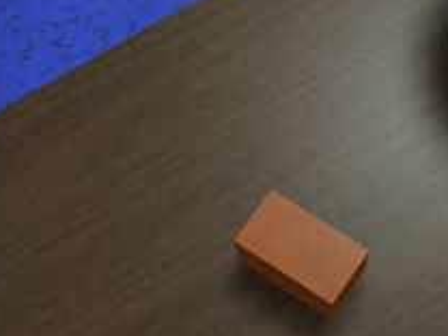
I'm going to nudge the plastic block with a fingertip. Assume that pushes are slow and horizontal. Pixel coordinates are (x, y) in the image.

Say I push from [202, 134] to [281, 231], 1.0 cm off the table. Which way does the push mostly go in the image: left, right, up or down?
down

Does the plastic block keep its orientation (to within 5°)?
Yes.
